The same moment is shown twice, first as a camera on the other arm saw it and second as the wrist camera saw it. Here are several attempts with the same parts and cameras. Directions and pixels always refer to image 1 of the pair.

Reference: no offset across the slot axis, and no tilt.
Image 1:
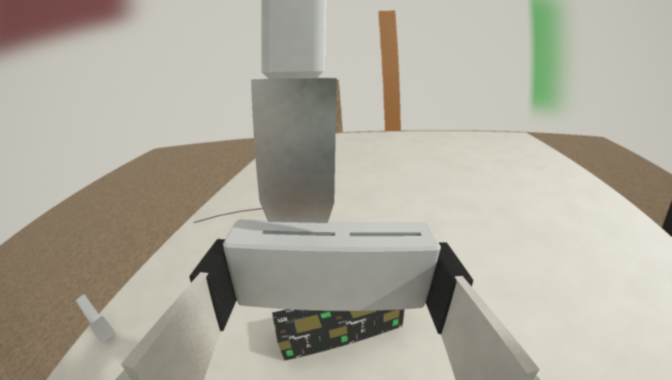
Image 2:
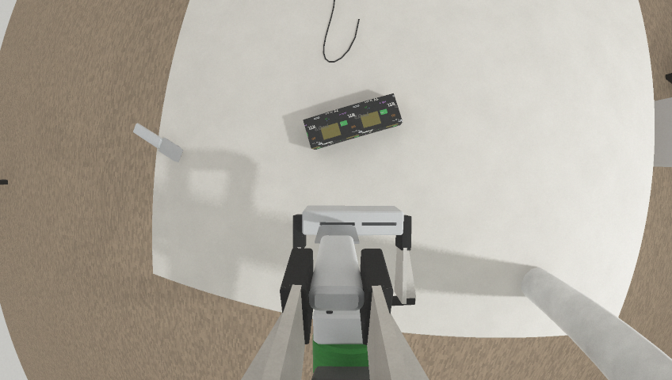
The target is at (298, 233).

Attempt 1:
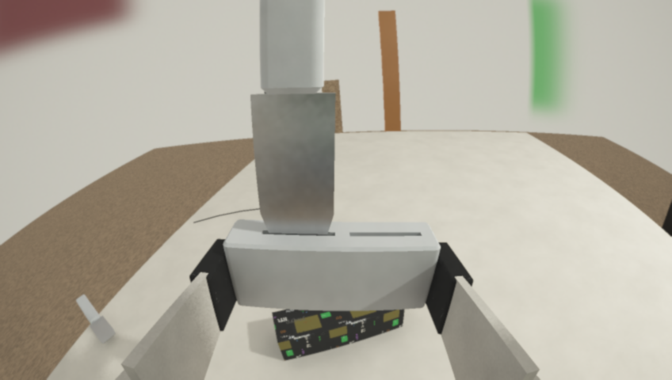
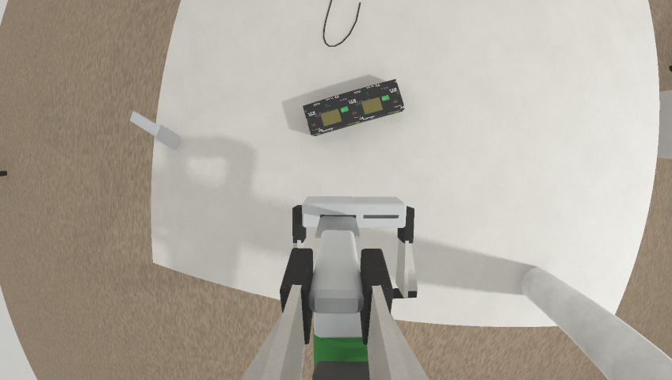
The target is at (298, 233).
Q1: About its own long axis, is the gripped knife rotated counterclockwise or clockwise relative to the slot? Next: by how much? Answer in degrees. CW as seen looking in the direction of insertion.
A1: 0 deg
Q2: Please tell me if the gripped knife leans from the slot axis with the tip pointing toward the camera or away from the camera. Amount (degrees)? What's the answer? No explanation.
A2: 0 deg
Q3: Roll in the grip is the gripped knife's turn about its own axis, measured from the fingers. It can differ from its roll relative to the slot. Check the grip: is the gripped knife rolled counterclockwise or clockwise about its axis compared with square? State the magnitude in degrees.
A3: 0 deg
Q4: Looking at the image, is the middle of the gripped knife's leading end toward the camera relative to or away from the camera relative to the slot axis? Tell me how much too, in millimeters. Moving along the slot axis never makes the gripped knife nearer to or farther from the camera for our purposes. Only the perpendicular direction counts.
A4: Toward, 0.2 mm
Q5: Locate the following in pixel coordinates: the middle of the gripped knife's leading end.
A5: (297, 233)
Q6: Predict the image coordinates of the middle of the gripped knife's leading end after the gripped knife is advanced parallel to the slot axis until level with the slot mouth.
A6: (297, 233)

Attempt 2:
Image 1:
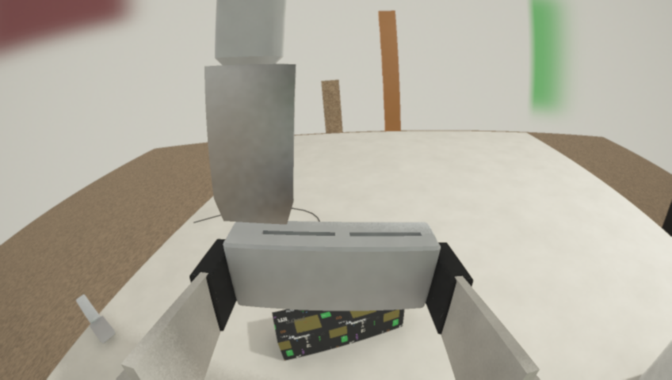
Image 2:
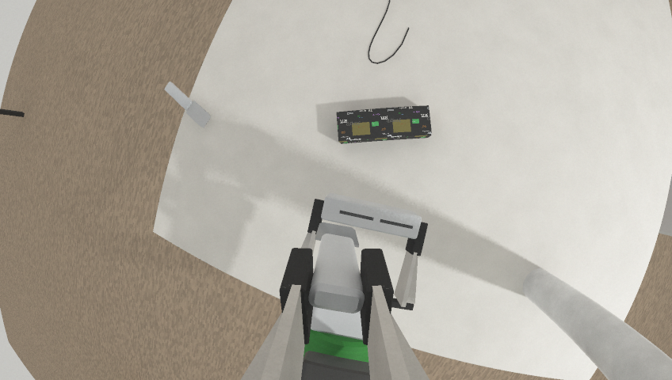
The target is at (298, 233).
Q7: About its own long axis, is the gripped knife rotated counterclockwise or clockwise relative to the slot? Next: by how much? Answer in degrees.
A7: Counterclockwise, 2 deg
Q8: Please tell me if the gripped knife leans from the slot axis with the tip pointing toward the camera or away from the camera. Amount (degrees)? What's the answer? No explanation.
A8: Away, 1 deg
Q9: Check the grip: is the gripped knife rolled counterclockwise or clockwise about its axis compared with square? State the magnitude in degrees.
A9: Clockwise, 10 deg
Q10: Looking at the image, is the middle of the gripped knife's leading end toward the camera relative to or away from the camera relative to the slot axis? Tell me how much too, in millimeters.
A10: Toward, 5.6 mm
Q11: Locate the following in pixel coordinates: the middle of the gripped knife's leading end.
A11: (254, 222)
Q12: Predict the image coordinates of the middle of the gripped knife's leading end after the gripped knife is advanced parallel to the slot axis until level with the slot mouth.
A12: (258, 246)

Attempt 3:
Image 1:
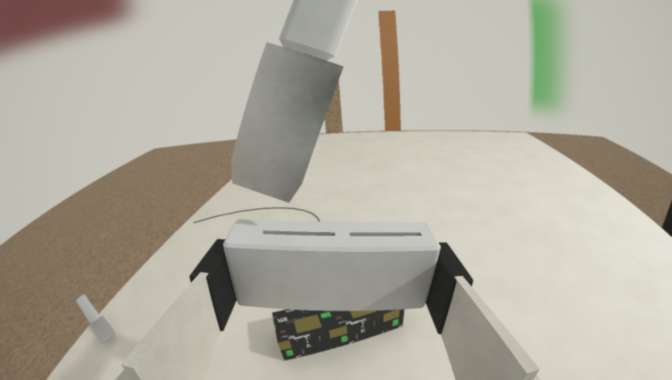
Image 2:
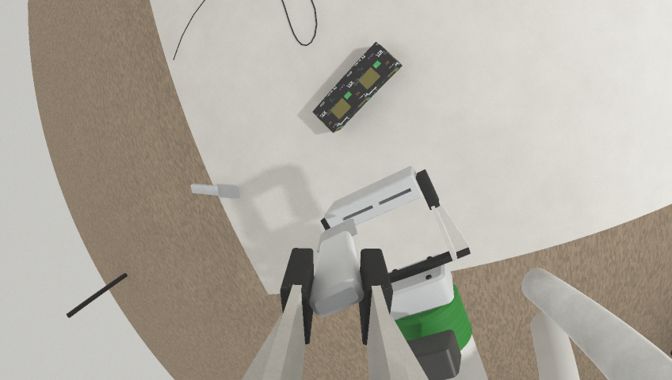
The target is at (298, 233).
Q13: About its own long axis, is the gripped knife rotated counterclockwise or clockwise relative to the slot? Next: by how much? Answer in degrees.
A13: Clockwise, 1 deg
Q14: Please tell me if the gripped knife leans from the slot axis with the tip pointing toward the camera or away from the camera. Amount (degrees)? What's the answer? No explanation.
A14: Toward, 1 deg
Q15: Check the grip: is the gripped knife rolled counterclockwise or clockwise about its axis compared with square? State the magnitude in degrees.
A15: Counterclockwise, 27 deg
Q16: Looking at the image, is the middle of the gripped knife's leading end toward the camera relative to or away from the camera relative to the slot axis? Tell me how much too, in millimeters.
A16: Away, 4.4 mm
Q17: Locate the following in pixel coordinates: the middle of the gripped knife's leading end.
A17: (260, 192)
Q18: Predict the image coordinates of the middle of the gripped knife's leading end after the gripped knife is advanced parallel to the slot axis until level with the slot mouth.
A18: (264, 229)
